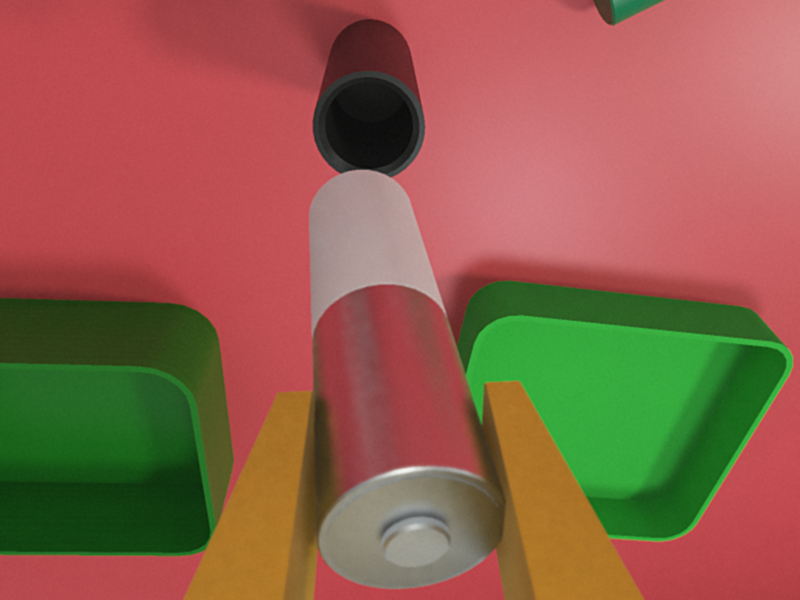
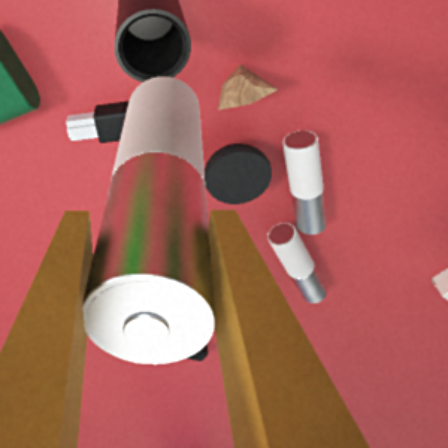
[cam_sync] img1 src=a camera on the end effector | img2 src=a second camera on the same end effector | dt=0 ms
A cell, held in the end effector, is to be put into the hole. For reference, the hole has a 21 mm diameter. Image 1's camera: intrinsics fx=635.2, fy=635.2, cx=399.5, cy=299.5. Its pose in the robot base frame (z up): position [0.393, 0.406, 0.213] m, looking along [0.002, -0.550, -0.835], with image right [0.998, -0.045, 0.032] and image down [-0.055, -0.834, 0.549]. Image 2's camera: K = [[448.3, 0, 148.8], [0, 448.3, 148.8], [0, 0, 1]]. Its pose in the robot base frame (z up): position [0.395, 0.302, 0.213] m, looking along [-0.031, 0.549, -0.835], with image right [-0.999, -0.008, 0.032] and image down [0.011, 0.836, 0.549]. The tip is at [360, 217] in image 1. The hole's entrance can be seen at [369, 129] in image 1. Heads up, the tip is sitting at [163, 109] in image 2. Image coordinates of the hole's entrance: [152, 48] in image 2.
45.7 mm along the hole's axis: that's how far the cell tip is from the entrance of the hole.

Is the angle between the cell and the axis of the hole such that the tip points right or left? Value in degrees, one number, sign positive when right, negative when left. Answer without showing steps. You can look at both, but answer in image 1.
-6
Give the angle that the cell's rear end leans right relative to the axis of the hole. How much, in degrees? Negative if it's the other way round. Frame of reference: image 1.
6
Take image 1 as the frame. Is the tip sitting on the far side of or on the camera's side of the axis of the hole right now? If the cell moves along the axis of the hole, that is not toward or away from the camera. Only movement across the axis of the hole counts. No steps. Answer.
Far side
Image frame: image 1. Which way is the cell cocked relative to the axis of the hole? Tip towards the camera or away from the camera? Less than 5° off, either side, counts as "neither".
neither
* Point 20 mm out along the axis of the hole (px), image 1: [368, 159]
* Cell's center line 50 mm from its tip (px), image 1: [395, 420]
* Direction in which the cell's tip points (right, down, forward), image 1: [-0.13, -0.57, 0.81]
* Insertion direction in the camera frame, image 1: [-0.03, -0.55, 0.84]
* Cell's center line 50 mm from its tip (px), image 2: [153, 246]
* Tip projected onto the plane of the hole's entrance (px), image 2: [156, 46]
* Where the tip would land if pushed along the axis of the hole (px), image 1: [364, 132]
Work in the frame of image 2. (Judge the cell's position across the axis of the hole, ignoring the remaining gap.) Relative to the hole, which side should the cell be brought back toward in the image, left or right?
Left
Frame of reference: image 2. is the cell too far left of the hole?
no
